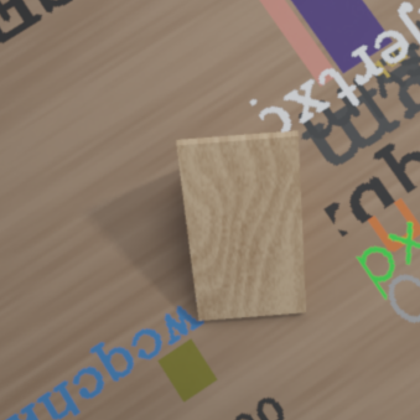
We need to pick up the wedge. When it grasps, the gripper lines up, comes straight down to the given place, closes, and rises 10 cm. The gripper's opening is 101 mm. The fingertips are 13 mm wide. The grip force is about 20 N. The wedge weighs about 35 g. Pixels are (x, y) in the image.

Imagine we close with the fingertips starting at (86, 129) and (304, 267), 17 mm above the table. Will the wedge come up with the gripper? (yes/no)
no
